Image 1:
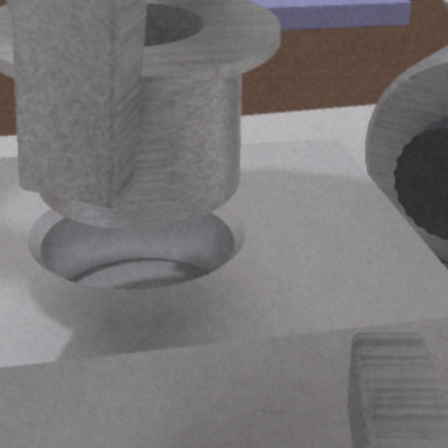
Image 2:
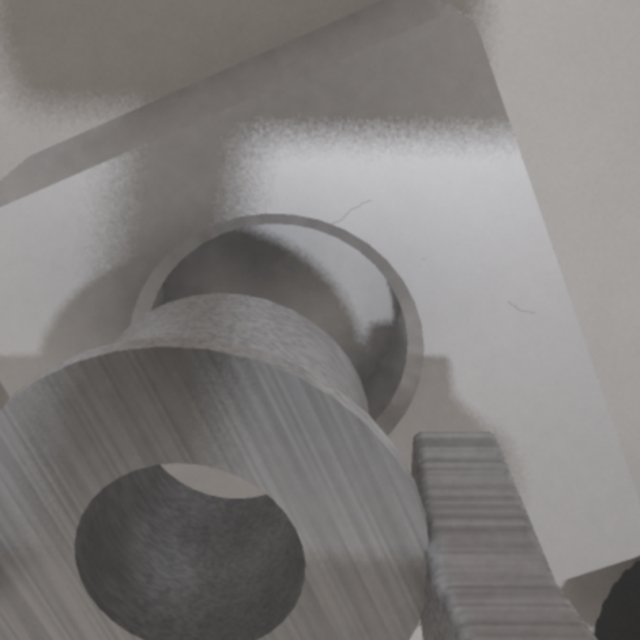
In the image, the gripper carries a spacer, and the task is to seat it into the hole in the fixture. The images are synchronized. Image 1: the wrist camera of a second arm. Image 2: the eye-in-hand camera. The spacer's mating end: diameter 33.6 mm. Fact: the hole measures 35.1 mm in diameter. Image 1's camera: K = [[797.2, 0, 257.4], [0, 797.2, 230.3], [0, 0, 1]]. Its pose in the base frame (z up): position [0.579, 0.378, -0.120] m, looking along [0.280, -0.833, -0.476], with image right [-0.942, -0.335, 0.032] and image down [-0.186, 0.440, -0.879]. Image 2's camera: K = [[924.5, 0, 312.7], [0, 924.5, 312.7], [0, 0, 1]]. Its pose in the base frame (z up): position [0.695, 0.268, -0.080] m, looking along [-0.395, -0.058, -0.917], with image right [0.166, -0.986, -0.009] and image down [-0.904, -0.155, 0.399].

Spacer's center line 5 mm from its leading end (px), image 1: (138, 150)
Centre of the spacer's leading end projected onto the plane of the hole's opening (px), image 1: (143, 246)

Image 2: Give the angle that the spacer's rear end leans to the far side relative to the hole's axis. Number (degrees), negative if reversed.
1

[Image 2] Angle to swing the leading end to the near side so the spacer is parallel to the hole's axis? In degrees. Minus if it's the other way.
-1

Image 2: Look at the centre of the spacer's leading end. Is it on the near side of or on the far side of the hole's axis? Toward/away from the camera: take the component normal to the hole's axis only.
Far side

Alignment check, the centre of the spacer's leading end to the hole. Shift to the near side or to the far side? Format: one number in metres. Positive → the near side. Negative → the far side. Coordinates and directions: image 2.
0.003
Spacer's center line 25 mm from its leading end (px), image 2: (191, 554)

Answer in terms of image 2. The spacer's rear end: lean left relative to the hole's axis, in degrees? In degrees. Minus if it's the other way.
3

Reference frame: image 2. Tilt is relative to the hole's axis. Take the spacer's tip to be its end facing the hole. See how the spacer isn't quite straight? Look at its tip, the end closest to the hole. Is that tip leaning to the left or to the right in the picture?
Right
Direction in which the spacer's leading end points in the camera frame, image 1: [-0.02, 0.85, 0.52]
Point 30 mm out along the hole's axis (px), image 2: (263, 482)
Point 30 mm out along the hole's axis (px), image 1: (131, 71)
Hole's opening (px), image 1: (138, 231)
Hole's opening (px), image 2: (276, 354)
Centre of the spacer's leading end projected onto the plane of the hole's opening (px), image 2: (239, 371)
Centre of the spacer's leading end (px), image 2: (230, 422)
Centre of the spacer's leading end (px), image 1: (140, 177)
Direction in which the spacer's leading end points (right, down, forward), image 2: [0.06, -0.40, 0.91]

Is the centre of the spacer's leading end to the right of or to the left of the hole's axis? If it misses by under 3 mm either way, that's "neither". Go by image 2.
Left

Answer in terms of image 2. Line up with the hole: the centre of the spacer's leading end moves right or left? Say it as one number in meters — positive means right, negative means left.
0.005
